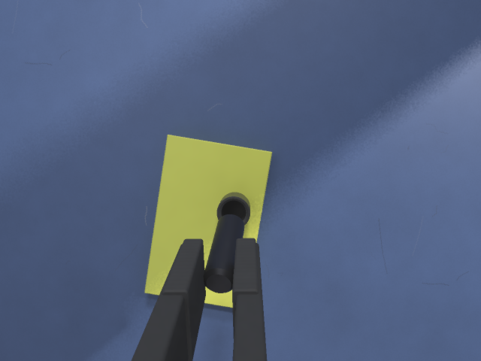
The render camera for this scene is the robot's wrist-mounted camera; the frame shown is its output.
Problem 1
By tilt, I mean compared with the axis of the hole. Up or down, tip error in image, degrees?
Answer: Up 23°
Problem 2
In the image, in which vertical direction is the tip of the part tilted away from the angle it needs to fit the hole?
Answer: Up
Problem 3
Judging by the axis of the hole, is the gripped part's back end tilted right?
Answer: No
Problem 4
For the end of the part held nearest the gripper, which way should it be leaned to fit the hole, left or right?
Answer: right
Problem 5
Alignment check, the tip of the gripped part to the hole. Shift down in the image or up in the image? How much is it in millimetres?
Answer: Up, 0.1 mm
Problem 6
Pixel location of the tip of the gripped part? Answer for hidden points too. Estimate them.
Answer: (231, 223)
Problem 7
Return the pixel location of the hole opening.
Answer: (233, 213)
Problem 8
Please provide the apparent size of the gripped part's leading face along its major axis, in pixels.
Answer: 20 px
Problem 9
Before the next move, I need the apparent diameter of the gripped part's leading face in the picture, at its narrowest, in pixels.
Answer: 16 px
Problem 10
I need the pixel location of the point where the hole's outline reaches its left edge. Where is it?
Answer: (221, 213)
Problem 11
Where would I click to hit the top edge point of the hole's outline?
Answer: (233, 200)
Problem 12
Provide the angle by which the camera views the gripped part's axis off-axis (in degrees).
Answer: 36 degrees
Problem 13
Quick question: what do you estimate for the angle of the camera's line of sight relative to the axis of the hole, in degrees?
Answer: 11 degrees
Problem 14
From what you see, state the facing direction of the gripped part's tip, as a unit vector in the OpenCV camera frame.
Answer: [0.10, -0.48, 0.87]
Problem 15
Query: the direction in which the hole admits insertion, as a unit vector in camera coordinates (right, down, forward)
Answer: [0.02, -0.09, 1.00]
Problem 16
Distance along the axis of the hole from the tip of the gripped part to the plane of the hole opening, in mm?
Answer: Hard to tell when looking along the axis: about 12 to 34 mm. A side view would settle it.
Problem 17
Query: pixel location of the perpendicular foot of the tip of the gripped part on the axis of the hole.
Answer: (231, 223)
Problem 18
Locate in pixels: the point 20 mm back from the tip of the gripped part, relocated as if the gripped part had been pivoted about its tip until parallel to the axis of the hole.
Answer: (229, 233)
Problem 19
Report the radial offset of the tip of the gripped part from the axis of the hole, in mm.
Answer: 0.2 mm
